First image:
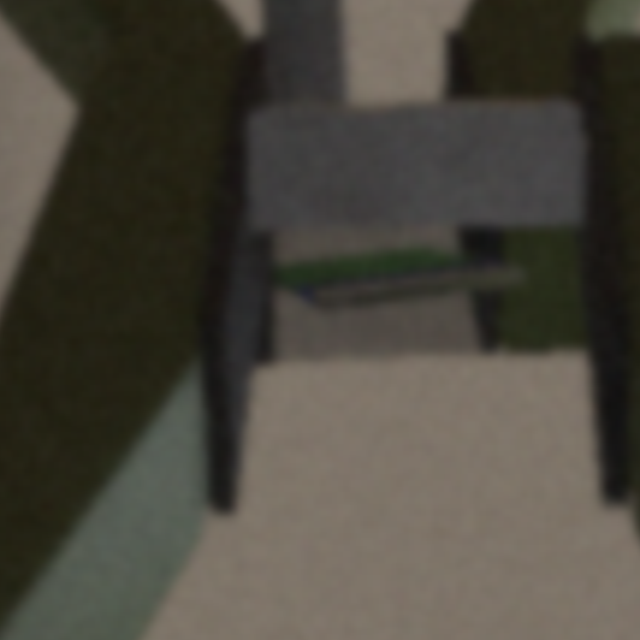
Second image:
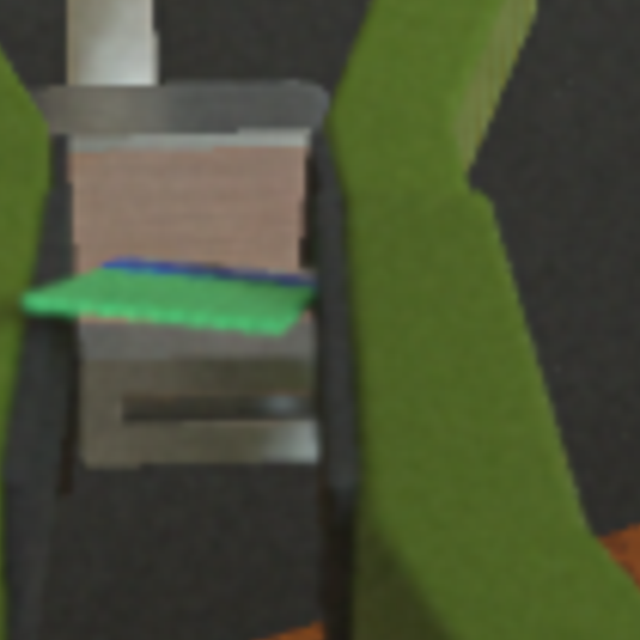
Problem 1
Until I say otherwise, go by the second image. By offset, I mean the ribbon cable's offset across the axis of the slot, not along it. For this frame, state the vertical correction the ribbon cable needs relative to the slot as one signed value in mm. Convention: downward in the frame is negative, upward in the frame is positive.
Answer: -9.1 mm
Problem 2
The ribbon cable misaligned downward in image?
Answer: No
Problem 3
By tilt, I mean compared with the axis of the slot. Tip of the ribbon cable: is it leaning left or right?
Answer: Right.
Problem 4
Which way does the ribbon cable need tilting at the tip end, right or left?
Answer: Left
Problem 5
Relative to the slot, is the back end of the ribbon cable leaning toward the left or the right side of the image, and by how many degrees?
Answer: Toward the left side, 14 degrees
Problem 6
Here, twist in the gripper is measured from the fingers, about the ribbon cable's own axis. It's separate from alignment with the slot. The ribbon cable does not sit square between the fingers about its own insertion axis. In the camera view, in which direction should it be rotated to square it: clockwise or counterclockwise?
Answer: Counterclockwise
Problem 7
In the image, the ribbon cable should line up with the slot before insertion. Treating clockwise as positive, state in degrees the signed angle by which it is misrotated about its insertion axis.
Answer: +5°
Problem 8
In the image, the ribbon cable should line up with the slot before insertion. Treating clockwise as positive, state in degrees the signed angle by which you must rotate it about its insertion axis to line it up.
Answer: -5°
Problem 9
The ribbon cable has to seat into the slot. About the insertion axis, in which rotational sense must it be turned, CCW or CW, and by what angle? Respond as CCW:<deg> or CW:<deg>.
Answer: CCW:5
